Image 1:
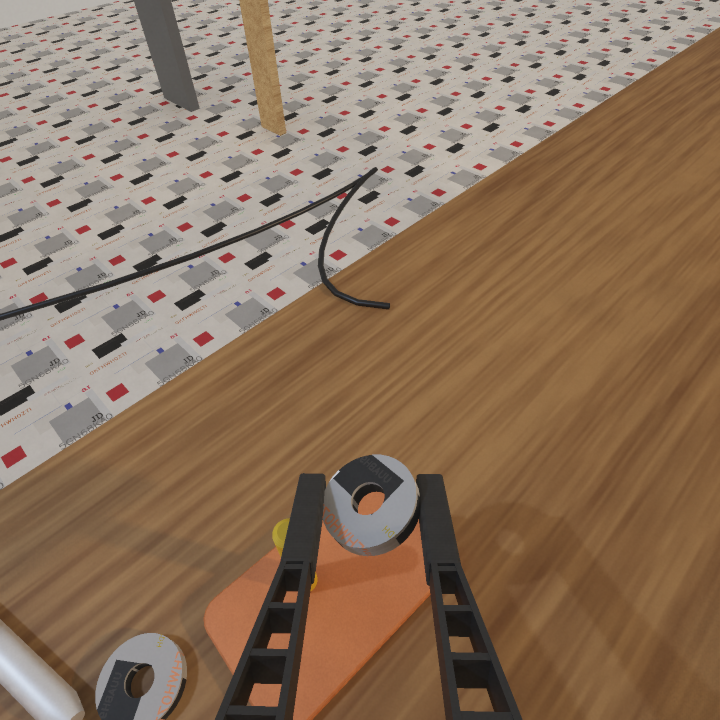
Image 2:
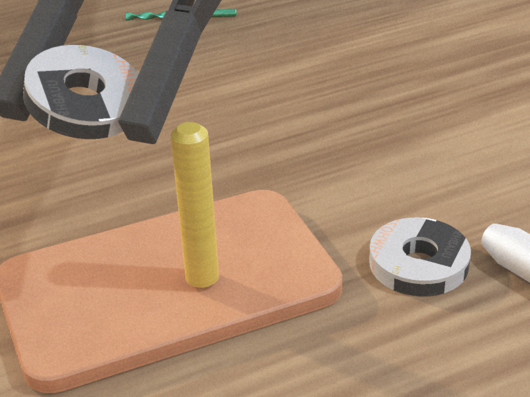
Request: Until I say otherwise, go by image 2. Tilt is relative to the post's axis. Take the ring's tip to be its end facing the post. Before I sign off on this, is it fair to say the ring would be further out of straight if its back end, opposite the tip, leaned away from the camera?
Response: No
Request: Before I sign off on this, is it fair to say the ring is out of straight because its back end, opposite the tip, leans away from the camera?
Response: No
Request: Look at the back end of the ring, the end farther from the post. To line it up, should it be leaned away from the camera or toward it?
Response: Away
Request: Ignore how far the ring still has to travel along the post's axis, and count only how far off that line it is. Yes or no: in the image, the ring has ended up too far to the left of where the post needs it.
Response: Yes
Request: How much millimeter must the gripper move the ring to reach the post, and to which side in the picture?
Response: 29 mm to the right
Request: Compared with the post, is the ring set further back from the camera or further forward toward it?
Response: Further back
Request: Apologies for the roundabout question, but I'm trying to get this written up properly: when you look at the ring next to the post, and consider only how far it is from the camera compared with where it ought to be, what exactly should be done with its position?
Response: Move it closer to the camera
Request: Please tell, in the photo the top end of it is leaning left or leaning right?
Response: right
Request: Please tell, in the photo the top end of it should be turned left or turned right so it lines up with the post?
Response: left
